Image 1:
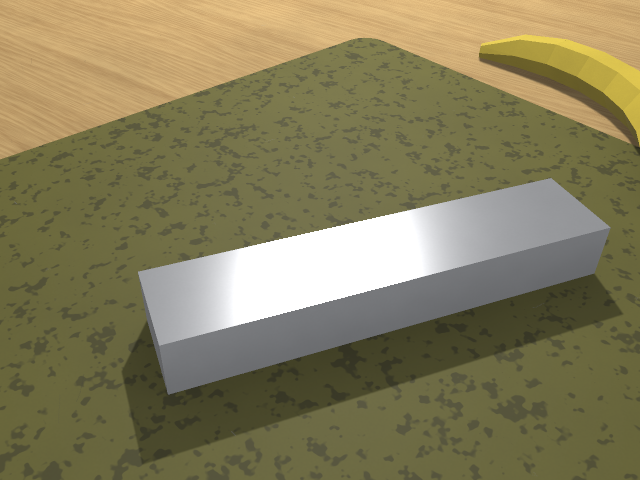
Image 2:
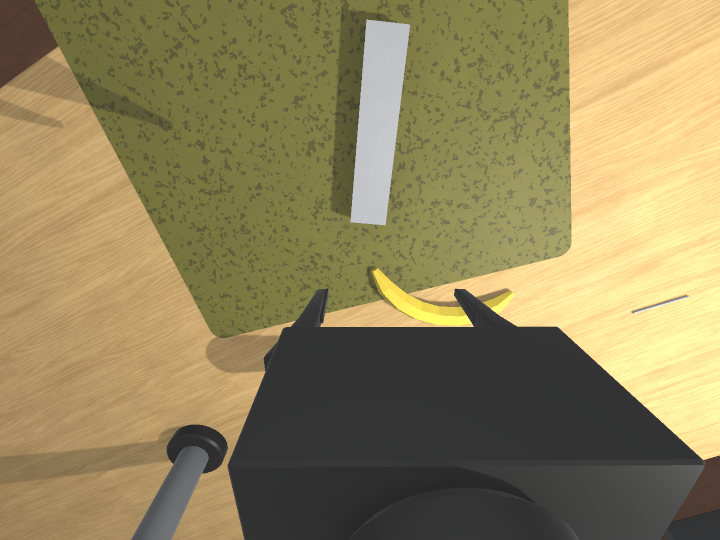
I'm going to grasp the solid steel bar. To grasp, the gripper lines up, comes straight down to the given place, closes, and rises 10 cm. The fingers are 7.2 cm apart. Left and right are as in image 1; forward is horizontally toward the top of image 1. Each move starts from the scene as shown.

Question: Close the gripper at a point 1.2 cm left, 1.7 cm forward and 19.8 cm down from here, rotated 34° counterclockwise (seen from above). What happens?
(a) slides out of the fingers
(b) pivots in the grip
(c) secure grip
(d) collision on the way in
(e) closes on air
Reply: a

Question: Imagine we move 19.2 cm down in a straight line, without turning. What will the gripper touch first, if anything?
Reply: Nothing
